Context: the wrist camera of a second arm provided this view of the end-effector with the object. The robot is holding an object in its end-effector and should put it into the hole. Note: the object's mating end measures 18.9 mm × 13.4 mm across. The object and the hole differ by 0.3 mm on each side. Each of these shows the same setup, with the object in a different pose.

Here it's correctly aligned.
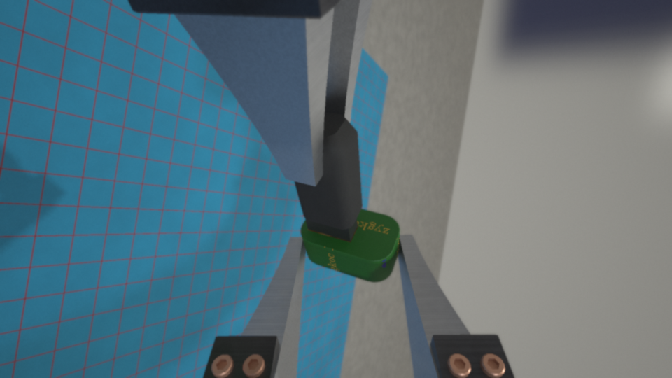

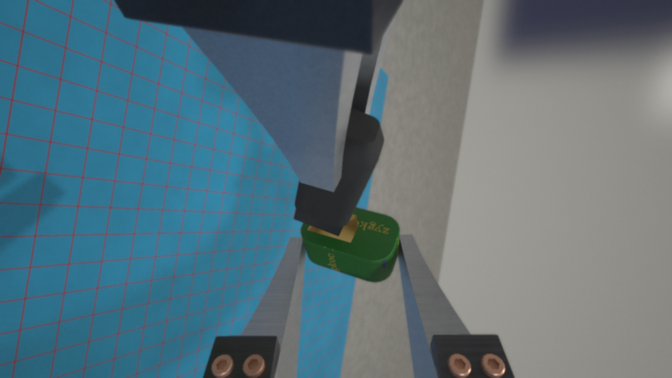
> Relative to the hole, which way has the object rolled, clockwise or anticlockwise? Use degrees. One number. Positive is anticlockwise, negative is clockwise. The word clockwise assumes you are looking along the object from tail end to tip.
6.6
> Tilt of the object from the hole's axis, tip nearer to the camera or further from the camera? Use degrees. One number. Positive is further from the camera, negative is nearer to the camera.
11.0
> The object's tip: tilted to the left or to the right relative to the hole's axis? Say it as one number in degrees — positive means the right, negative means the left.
-16.5
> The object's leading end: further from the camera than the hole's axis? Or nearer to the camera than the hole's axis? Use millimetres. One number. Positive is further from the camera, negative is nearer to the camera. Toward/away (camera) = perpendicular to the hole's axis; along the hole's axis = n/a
0
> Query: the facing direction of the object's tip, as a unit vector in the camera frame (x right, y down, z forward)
[-0.21, 0.57, 0.79]

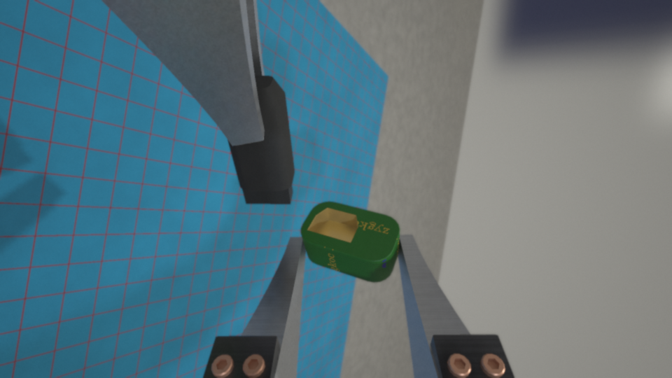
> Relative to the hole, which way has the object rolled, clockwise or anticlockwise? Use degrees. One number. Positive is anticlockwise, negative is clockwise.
22.3
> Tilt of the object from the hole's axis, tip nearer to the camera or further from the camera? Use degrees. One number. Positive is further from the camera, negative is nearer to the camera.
-4.7
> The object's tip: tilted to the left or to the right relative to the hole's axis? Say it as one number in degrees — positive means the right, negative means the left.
-6.2
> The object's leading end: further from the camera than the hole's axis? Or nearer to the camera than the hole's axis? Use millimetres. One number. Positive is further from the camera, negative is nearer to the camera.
19
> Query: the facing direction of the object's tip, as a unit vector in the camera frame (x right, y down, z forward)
[0.02, 0.77, 0.64]

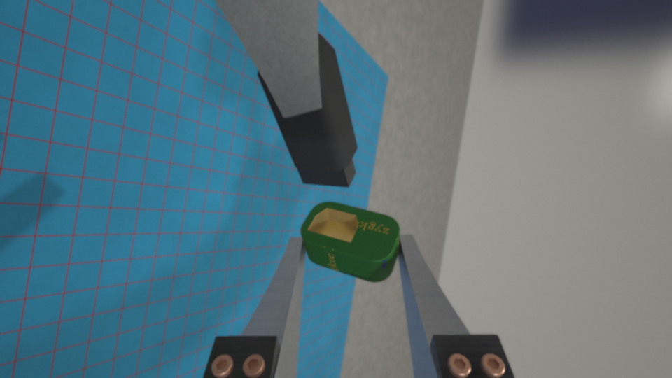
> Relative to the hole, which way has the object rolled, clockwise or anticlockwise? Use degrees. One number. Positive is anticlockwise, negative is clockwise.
2.6
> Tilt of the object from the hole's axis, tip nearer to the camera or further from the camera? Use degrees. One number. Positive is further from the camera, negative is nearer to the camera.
-4.2
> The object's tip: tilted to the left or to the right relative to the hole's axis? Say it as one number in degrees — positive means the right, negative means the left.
7.2
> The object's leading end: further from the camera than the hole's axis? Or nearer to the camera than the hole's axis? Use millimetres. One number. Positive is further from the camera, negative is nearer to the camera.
6
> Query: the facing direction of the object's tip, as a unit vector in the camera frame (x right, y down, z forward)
[0.24, 0.72, 0.66]

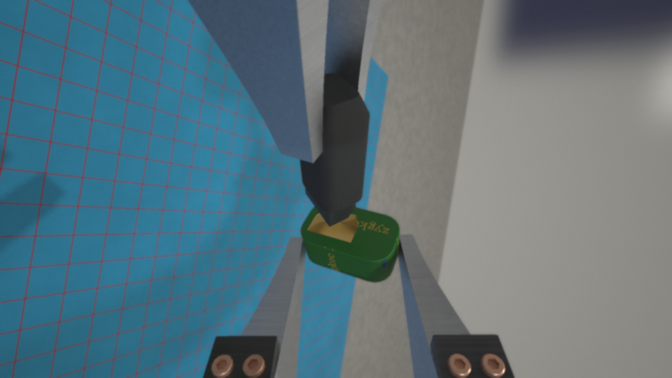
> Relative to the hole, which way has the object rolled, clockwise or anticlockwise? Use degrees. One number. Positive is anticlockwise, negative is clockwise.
-35.8
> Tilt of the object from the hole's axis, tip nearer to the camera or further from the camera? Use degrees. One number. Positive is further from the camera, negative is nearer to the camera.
3.7
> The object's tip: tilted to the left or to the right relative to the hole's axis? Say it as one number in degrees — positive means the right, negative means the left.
-5.3
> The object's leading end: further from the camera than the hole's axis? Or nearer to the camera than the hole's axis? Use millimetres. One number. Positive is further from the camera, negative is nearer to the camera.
0
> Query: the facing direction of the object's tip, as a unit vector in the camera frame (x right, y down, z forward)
[0.01, 0.66, 0.75]

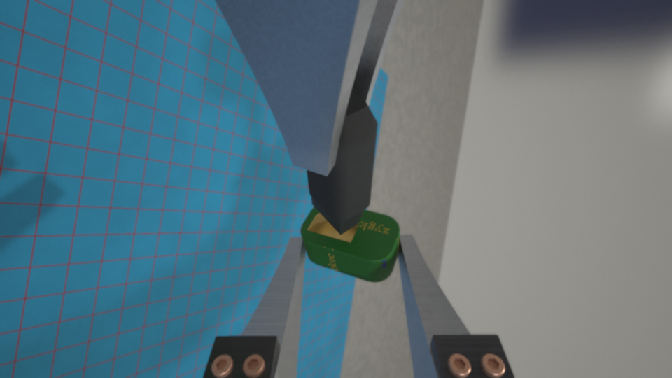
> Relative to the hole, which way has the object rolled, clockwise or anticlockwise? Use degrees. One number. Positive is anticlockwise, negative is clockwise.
-29.8
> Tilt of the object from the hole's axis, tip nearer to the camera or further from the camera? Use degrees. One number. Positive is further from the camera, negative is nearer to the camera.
2.5
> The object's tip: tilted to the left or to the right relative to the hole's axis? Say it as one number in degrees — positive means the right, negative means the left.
-4.6
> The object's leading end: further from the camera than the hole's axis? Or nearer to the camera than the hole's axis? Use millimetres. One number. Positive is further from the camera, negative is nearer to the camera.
-1
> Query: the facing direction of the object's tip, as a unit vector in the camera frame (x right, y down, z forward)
[0.02, 0.67, 0.74]

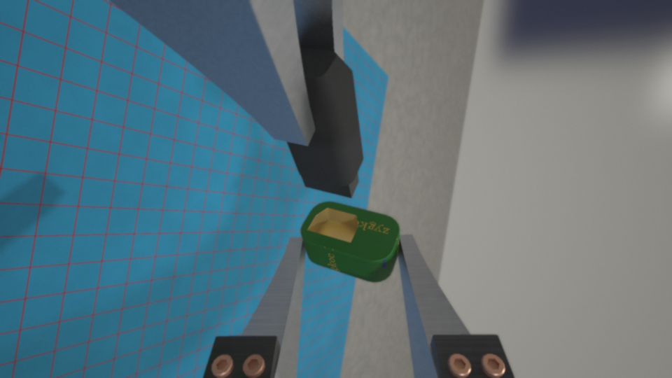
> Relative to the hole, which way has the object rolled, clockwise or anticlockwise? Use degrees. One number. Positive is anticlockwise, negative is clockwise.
0.0
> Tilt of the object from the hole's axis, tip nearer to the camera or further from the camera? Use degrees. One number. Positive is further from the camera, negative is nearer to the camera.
8.3
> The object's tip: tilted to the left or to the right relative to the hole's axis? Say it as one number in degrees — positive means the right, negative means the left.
4.0
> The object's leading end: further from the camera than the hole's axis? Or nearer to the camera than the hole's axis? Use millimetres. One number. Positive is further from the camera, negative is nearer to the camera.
4
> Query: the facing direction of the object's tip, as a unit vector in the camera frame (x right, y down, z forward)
[0.16, 0.57, 0.81]

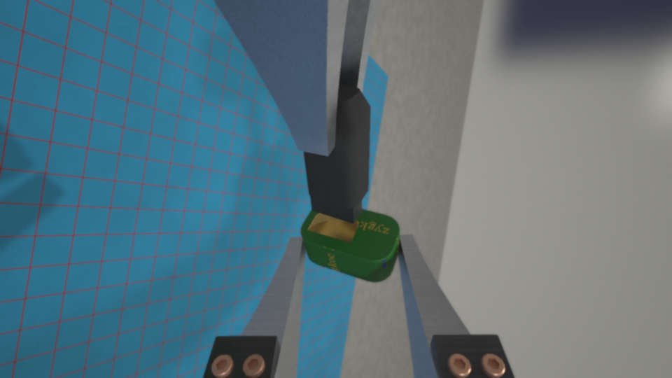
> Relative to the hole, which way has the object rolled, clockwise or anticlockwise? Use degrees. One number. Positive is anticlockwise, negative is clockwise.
-3.4
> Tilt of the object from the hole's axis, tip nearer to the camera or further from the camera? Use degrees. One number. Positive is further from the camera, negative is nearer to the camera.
-6.2
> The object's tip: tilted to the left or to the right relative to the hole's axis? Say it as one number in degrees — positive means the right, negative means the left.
-4.0
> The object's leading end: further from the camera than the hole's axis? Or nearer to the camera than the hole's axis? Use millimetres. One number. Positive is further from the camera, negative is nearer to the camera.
4
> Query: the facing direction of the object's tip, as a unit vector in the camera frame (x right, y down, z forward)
[0.05, 0.77, 0.63]
